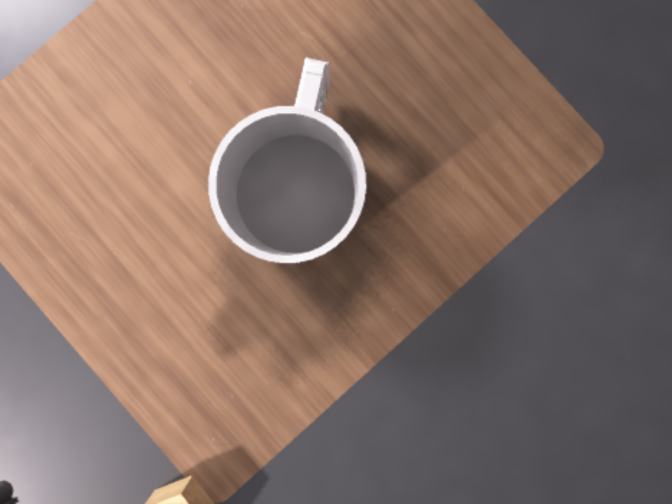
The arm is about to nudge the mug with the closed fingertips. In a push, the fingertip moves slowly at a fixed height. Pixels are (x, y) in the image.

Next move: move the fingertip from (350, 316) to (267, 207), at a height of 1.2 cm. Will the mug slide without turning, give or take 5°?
No
